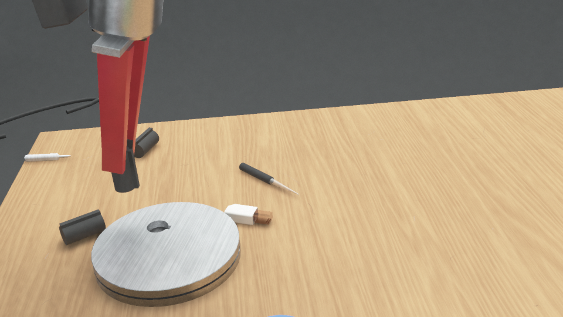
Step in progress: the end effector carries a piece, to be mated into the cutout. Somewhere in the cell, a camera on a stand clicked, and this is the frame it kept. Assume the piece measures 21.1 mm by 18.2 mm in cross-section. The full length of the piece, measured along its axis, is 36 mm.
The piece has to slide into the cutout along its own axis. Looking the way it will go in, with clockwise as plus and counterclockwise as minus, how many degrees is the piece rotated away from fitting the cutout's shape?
-7°
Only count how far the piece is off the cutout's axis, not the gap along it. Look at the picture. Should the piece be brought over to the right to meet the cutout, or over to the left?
right
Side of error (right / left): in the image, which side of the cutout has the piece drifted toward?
Left
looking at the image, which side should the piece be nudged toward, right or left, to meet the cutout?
right
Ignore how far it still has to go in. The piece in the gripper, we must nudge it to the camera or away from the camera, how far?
To the camera, 14 mm.
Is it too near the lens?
No
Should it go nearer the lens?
Yes
